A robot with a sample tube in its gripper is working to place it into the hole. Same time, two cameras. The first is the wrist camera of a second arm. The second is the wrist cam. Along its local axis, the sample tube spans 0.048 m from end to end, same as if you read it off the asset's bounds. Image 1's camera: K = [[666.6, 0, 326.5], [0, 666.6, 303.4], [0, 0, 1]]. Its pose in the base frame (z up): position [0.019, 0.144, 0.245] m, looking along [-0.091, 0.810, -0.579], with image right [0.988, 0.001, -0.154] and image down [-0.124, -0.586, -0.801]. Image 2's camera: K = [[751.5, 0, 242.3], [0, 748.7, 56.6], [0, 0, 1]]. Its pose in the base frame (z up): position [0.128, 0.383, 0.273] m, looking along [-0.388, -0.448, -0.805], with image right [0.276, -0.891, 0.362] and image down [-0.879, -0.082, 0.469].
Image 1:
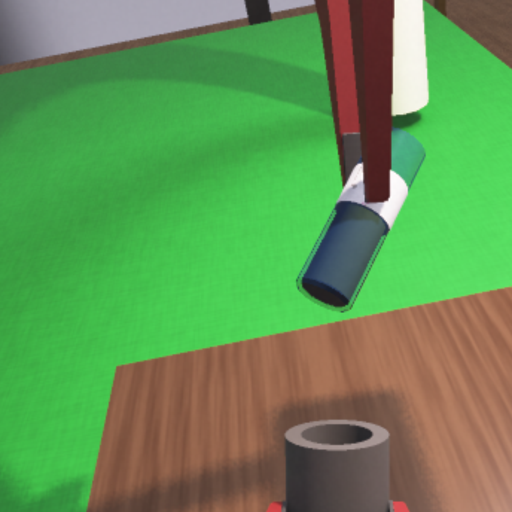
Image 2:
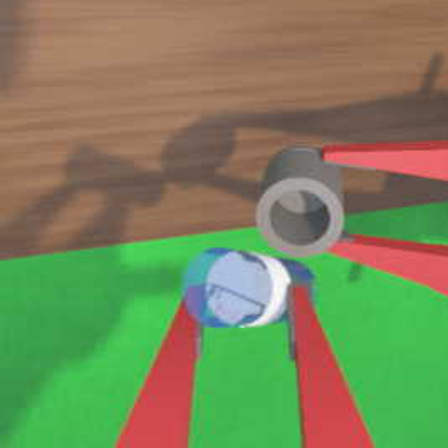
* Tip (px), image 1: [321, 297]
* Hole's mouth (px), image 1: [336, 433]
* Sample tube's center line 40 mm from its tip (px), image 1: [386, 170]
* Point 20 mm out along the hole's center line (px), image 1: [336, 356]
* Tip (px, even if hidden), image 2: [289, 290]
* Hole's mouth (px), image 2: [299, 218]
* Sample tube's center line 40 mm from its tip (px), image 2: [233, 287]
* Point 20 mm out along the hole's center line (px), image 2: [297, 251]
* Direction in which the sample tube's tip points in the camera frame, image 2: [0.35, 0.29, 0.89]
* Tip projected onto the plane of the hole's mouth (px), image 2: [294, 227]
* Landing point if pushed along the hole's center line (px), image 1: [323, 433]

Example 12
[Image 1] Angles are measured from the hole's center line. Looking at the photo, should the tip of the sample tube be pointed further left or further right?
It should be pointed further right.

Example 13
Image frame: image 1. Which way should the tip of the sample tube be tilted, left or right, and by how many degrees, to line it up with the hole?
Right, 26 degrees

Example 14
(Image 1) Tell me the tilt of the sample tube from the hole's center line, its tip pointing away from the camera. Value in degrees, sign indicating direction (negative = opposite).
-24

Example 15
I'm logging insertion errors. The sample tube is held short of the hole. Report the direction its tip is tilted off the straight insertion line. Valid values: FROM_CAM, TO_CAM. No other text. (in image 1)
TO_CAM

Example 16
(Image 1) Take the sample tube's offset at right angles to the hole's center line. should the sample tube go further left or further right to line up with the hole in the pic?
further right

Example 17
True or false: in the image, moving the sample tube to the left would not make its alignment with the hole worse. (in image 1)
False

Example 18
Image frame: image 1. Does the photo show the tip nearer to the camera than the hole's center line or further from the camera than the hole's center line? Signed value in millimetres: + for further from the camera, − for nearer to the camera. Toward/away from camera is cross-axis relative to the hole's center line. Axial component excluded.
1

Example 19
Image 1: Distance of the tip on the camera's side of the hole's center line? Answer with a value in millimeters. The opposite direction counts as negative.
-1

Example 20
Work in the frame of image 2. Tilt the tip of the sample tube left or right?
Left

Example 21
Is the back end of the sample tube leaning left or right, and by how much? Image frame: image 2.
Left, 17°

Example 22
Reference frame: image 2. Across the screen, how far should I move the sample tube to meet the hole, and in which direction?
1 mm to the right

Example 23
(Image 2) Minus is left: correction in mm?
1 mm
